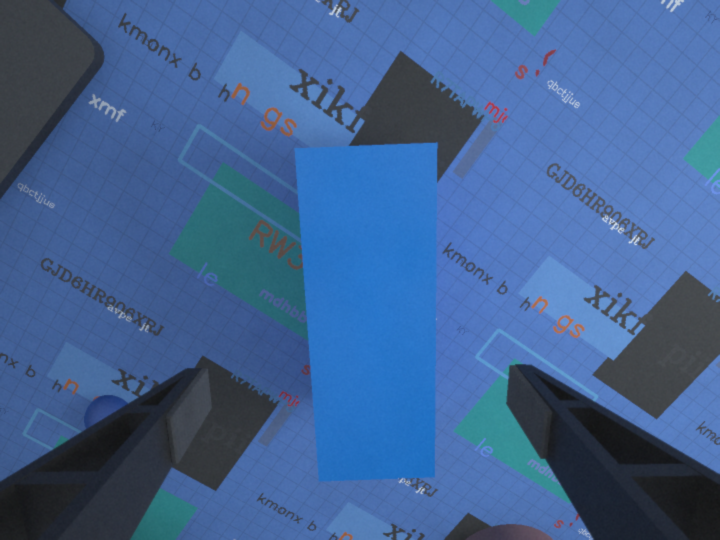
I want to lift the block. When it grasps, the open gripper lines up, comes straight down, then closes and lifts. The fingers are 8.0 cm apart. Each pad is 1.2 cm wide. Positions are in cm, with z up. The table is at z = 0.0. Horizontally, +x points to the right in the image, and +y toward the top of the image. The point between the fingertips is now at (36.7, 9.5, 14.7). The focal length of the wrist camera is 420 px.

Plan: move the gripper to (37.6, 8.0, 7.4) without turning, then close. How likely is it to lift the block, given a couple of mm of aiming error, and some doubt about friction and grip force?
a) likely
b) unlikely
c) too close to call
c

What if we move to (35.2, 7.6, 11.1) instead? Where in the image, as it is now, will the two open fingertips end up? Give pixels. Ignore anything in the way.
(209, 382) and (428, 379)

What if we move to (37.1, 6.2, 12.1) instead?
(255, 434) and (483, 431)
